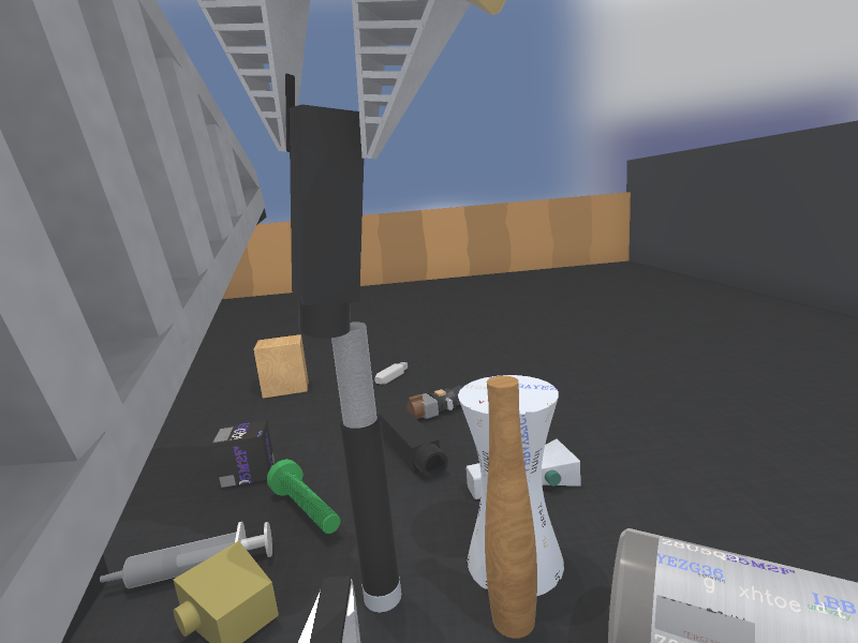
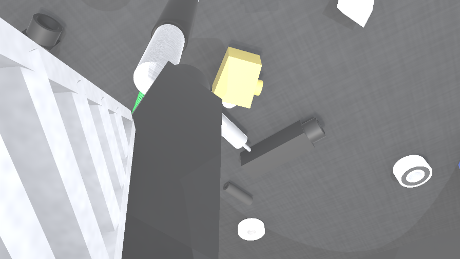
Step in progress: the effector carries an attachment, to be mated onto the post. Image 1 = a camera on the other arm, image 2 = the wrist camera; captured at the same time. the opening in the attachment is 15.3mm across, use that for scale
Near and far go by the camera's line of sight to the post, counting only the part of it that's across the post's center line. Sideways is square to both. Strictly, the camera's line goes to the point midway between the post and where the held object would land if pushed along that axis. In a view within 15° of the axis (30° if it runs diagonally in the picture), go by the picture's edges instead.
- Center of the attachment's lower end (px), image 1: (324,329)
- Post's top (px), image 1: (348,326)
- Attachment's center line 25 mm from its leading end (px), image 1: (325,269)
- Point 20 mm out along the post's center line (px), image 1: (342,280)
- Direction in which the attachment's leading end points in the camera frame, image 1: [-0.08, 0.95, 0.32]
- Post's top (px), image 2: (153,80)
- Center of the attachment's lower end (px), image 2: (183,90)
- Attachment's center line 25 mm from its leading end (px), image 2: (174,116)
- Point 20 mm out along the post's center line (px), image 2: (142,108)
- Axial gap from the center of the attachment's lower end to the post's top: 1.8 mm
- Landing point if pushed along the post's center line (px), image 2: (184,87)
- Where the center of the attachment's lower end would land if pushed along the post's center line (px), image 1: (325,333)

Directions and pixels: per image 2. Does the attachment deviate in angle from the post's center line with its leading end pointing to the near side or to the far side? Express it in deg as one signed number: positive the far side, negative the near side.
9

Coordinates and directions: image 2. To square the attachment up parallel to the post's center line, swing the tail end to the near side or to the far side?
Far side

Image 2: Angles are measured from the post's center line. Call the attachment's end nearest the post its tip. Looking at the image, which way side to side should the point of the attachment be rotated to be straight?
Left

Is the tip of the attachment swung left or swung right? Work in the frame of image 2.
It's swung right.

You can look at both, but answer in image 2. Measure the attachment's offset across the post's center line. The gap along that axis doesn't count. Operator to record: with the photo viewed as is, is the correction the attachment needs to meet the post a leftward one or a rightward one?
Leftward

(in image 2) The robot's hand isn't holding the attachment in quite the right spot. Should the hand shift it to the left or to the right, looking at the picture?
It should shift it to the left.
